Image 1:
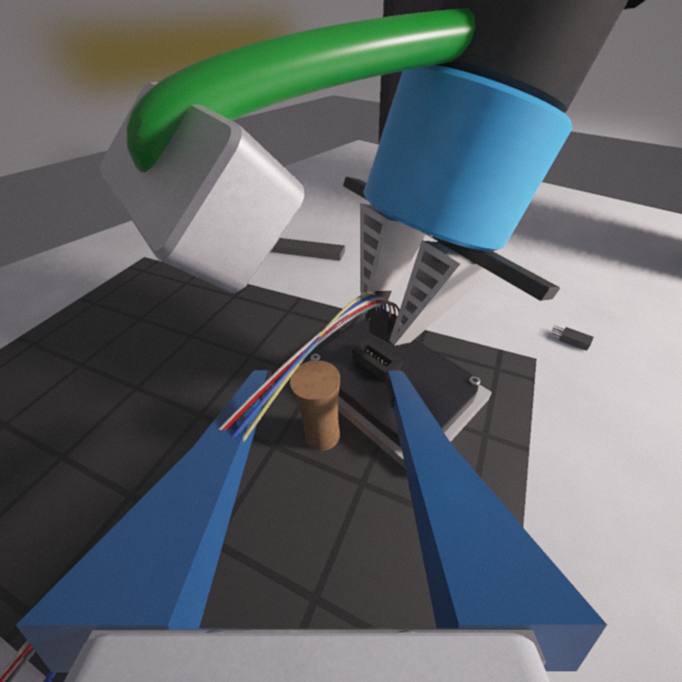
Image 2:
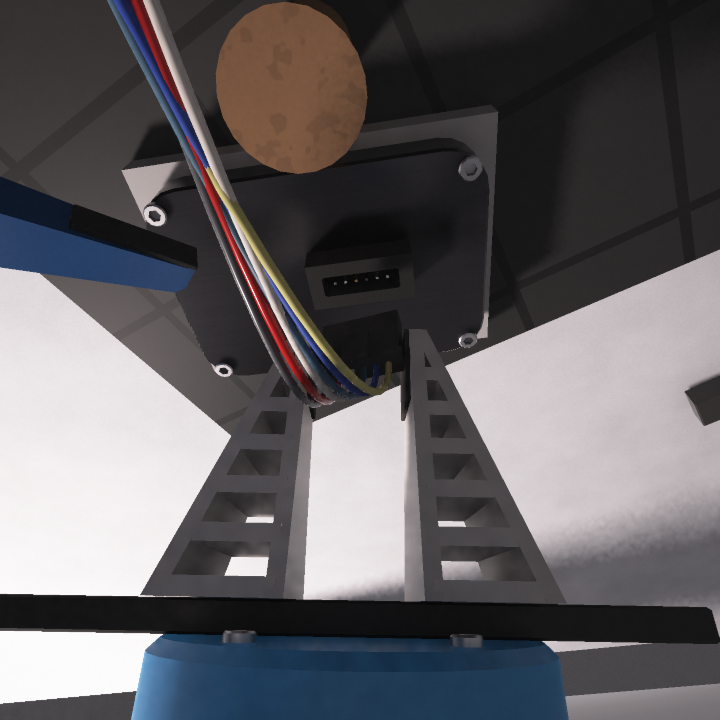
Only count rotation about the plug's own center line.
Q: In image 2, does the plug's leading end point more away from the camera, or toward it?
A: Away

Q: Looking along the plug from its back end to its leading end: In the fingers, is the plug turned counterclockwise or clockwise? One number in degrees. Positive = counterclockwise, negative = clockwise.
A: 18

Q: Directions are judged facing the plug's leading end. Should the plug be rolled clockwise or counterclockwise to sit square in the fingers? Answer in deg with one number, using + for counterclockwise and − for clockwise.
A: 18

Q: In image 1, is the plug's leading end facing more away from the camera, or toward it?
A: Away

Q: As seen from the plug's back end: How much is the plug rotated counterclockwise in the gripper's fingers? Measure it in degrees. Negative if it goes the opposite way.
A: 18

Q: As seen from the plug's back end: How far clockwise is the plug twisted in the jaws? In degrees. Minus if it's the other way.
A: -18
